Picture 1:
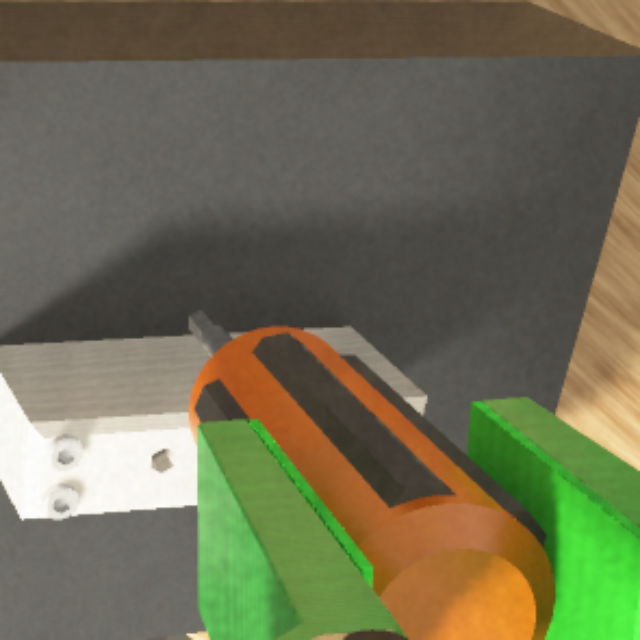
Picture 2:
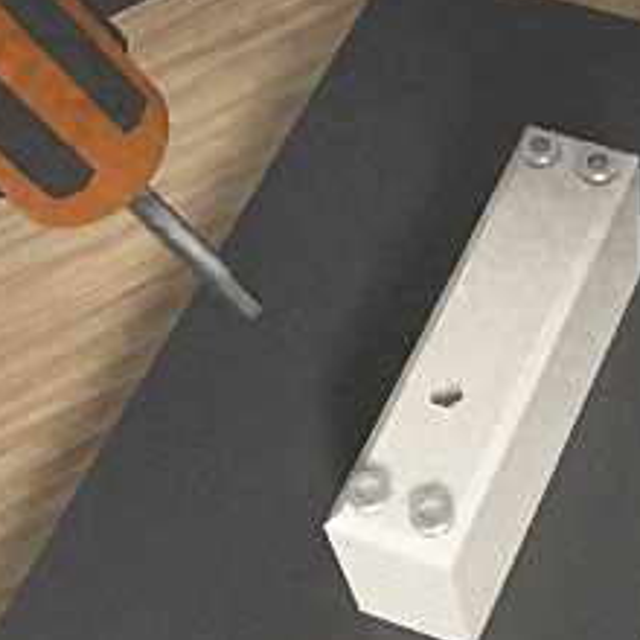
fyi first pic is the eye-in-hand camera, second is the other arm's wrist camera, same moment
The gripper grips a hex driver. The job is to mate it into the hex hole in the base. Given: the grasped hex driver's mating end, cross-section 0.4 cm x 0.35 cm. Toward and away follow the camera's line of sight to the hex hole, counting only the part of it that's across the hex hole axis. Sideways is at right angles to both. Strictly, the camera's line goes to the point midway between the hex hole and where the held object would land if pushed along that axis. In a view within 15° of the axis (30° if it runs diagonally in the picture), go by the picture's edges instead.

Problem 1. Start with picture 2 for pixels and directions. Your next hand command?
Tilt the hex driver's rear end 14° to the right, pivoting on its tip. Roll it 5° clockwise, as seen from its rear end. Move the hex driver 21.2 mm to the right and 18.1 mm nearer to the camera. Then slide it straight in.
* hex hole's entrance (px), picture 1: (163,460)
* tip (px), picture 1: (200,321)
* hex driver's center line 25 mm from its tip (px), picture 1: (238,367)
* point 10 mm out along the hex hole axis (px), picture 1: (184,490)
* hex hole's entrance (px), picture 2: (446,393)
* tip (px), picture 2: (250,307)
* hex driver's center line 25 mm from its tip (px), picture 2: (161,220)
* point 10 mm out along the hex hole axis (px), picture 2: (437,355)
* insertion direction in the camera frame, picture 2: [0.02, 0.49, 0.87]
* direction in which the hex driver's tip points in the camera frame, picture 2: [0.23, 0.38, 0.89]
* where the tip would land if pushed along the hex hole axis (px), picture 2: (261,334)
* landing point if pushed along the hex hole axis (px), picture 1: (183,303)
